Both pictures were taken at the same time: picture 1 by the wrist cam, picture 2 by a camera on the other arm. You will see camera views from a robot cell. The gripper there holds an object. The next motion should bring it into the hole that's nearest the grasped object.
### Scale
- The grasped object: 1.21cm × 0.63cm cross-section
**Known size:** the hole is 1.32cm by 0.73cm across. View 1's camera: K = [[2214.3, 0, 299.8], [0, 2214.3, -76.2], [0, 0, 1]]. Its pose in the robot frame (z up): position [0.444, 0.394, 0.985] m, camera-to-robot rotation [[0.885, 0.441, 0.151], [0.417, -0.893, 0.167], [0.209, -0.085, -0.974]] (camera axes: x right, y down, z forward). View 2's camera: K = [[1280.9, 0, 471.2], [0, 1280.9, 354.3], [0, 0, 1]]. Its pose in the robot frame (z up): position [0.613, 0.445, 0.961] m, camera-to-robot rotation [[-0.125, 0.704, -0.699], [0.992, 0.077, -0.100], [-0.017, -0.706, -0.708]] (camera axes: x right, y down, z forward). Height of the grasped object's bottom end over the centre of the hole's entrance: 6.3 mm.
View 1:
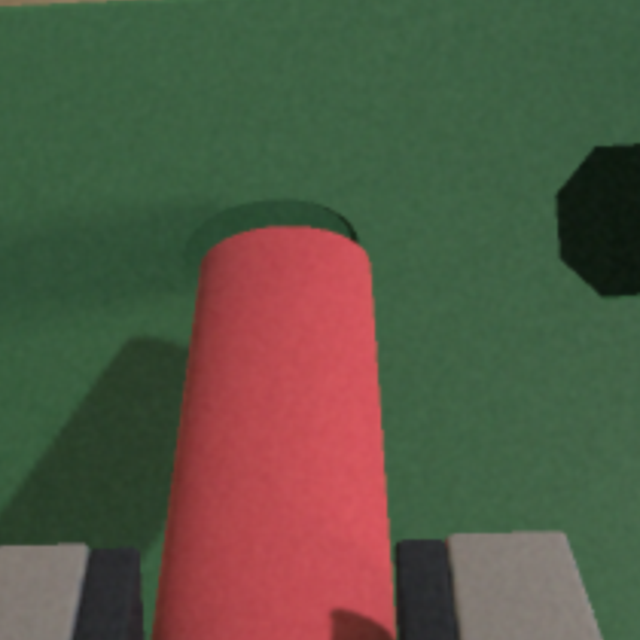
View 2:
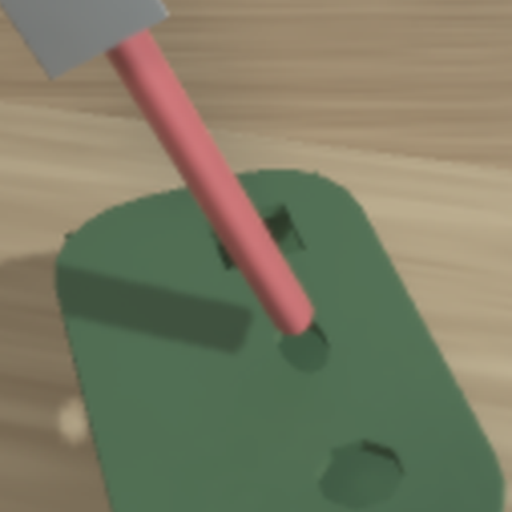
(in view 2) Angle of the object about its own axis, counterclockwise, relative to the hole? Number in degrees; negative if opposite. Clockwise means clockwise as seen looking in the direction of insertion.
0
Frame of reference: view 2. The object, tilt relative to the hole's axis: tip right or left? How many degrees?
Right, 19°
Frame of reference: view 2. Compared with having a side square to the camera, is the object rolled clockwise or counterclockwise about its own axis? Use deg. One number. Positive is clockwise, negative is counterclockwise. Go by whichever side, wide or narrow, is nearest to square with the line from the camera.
3
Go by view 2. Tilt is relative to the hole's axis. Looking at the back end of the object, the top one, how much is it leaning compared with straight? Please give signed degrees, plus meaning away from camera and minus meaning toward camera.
+10°
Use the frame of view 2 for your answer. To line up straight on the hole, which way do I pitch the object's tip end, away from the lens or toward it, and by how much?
Away from the lens, 10°
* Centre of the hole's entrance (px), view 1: (272, 249)
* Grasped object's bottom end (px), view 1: (285, 268)
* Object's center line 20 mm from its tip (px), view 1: (281, 388)
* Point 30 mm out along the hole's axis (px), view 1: (369, 278)
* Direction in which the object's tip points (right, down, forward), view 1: [0.01, -0.22, 0.98]
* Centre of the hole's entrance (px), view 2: (302, 343)
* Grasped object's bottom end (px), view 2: (291, 313)
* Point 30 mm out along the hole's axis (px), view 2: (278, 187)
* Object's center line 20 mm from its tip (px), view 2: (227, 207)
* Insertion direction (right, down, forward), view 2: [0.02, 0.71, 0.71]
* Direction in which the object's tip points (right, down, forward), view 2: [0.37, 0.72, 0.58]
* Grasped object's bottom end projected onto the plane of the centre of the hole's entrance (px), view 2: (296, 343)
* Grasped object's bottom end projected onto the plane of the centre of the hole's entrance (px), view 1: (267, 262)
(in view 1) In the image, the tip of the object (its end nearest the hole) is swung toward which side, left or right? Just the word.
right
